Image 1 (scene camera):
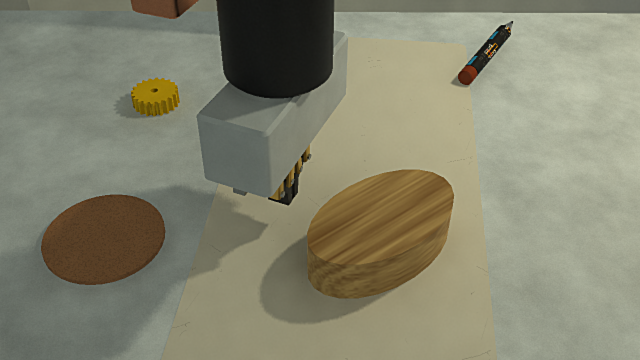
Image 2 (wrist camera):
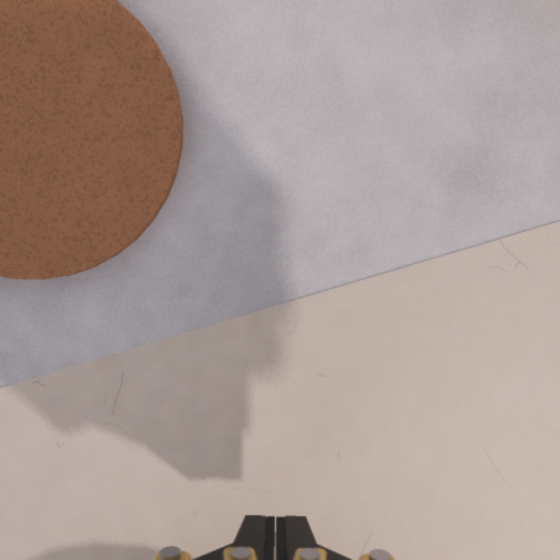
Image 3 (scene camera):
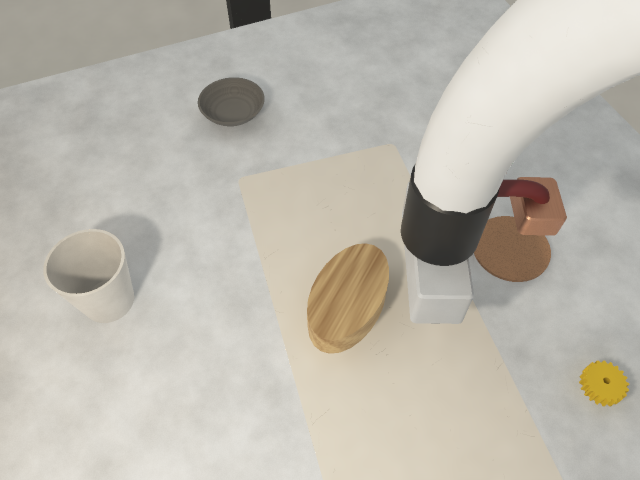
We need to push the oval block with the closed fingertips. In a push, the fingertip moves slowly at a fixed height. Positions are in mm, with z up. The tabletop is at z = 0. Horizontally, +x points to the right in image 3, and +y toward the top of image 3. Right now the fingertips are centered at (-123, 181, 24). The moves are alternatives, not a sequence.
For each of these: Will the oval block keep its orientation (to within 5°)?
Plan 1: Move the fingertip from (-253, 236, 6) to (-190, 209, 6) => No.
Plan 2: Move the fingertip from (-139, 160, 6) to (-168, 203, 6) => No.
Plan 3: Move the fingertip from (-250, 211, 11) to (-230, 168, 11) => No.
